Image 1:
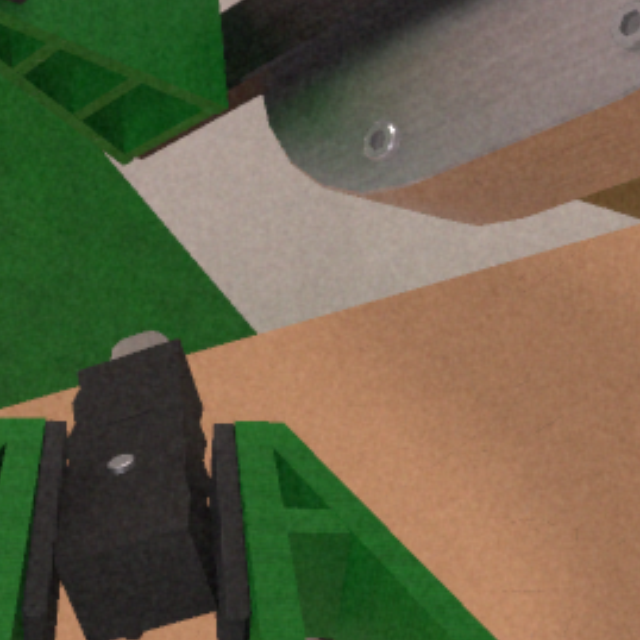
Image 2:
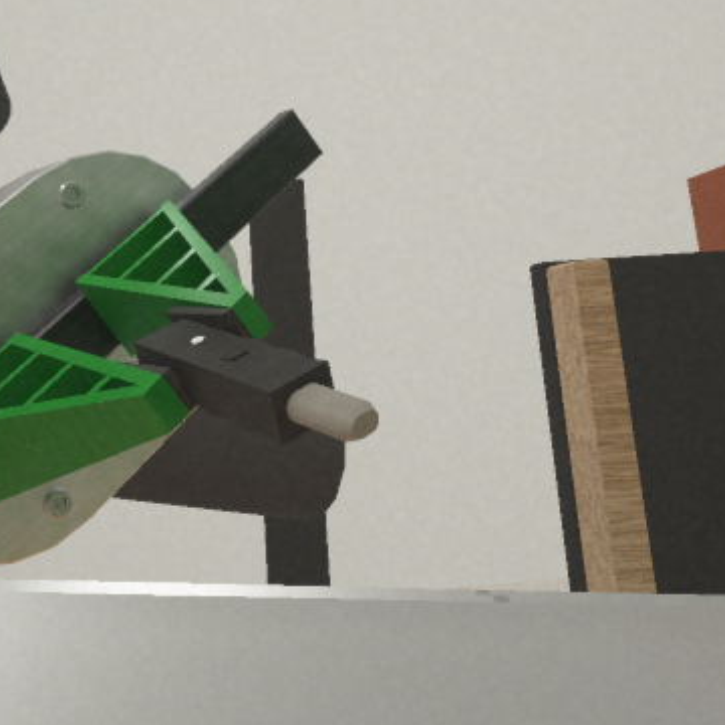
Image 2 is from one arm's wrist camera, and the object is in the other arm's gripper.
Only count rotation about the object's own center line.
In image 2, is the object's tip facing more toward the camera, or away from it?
toward
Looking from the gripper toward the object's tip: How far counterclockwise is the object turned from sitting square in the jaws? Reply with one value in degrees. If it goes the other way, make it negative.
20
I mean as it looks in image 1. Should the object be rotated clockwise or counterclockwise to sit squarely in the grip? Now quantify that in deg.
clockwise, 20°
